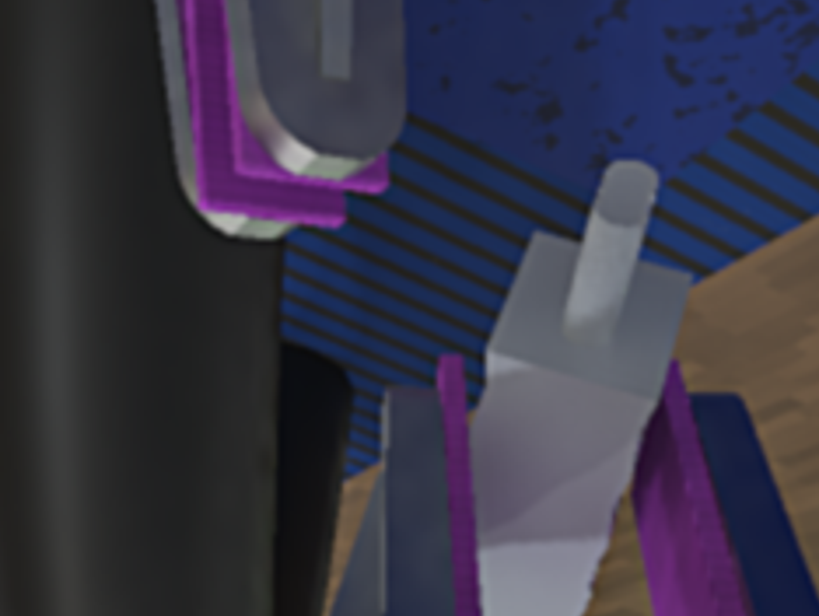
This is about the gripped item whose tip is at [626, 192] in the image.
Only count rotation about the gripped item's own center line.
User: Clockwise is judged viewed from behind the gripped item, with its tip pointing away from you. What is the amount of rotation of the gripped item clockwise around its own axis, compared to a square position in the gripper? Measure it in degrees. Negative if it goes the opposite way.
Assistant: -18
